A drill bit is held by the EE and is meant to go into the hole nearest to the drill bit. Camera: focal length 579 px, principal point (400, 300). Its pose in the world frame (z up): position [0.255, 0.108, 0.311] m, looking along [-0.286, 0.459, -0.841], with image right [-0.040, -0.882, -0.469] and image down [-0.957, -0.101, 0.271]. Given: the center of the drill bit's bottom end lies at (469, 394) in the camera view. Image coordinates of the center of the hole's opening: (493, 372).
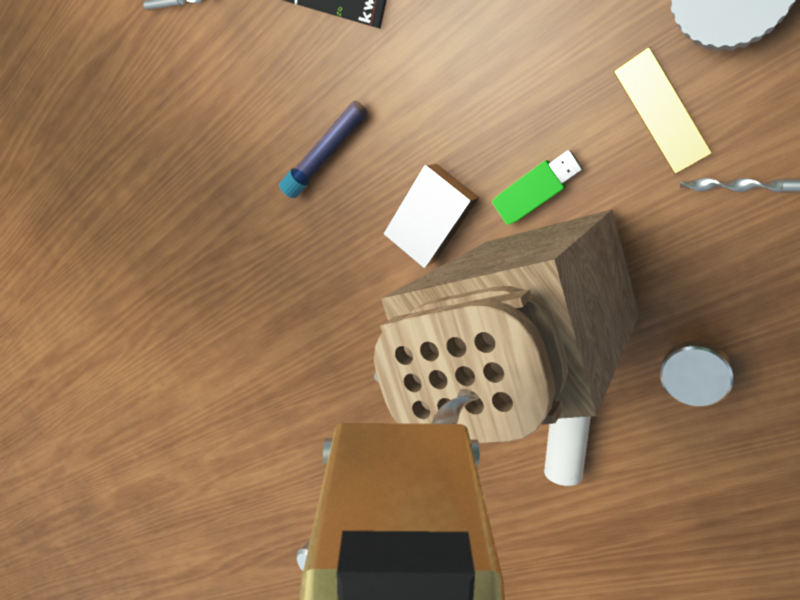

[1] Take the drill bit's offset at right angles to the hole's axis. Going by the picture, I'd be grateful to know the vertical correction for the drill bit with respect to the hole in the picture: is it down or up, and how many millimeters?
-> Down, 1.6 mm
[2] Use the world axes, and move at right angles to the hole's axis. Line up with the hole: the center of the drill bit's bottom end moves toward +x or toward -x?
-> -x
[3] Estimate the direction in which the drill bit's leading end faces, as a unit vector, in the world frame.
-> [0.06, -0.06, -1.00]
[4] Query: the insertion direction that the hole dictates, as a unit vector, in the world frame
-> [0.00, 0.00, -1.00]
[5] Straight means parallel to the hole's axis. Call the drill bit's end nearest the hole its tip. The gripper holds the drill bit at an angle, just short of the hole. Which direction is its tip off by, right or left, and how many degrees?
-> Right, 3 degrees
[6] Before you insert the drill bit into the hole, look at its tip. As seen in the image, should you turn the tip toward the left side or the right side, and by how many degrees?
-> The left side, 3 degrees
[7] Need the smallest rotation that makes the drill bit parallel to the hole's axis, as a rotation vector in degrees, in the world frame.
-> [3, 3, 0]
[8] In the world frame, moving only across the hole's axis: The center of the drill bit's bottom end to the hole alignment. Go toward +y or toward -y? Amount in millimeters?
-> -y, 0.2 mm
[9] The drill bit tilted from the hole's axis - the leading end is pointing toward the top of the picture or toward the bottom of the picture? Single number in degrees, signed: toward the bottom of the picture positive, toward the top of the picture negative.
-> -3
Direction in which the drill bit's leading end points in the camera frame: [0.52, -0.32, 0.79]
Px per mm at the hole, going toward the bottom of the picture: 2.8
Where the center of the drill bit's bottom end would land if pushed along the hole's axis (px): (493, 367)
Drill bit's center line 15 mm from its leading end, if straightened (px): (448, 416)
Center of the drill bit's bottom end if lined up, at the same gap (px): (469, 399)
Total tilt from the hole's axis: 5°
